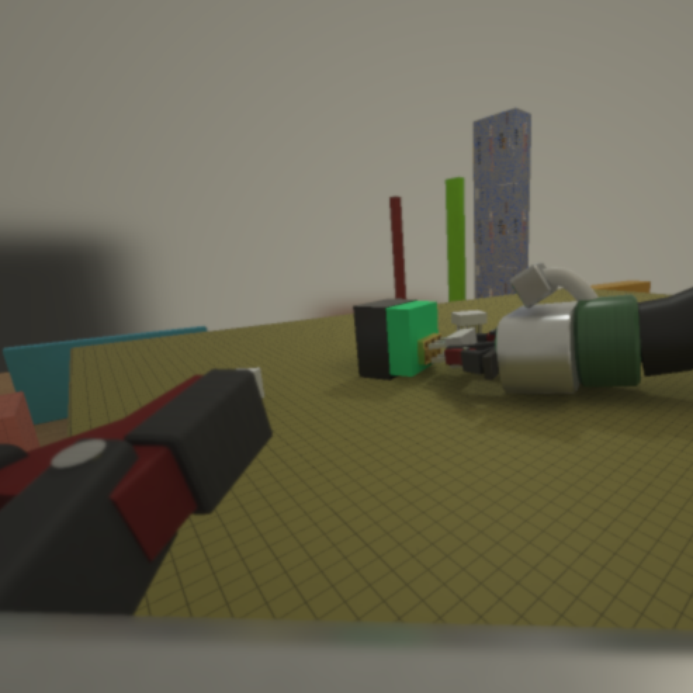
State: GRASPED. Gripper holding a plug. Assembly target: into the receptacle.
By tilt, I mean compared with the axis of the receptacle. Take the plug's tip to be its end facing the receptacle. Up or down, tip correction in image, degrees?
Up 10°

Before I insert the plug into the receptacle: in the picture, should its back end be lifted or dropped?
Dropped
